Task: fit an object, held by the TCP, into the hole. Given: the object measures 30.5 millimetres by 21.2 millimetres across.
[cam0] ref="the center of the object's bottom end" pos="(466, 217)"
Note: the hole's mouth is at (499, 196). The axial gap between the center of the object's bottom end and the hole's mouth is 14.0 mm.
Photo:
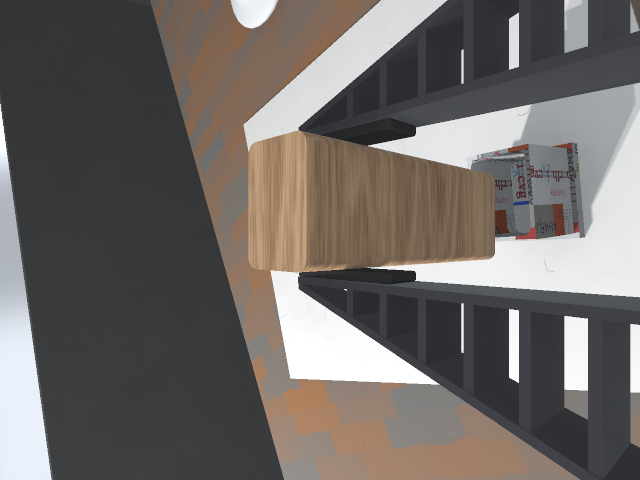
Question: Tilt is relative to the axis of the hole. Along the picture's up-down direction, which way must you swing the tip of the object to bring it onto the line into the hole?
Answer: Upward

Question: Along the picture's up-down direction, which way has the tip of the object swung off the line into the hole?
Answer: Downward

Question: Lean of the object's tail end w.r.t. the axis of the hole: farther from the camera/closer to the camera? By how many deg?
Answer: 5° closer

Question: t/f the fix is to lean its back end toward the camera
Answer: false

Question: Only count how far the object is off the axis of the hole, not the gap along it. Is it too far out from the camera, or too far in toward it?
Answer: Too far out from the camera, 5.1 mm.

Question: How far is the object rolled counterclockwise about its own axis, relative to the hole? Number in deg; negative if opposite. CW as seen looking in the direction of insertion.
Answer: -3

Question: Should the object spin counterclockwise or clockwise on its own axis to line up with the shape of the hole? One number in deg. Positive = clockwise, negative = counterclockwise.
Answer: -3

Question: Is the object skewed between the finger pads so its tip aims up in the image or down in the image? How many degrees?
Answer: 0°

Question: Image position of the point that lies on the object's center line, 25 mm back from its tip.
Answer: (429, 214)

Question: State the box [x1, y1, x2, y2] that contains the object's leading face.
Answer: [441, 172, 495, 259]

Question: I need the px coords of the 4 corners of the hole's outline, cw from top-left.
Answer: (470, 160), (524, 148), (531, 235), (476, 238)

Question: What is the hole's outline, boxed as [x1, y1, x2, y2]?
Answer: [470, 148, 531, 238]

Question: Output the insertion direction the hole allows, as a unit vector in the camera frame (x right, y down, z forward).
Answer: [0.78, -0.08, 0.63]

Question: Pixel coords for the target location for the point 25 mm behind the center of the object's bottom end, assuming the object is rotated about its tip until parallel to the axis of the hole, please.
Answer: (423, 220)

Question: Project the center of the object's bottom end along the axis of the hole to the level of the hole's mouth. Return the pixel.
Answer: (487, 215)
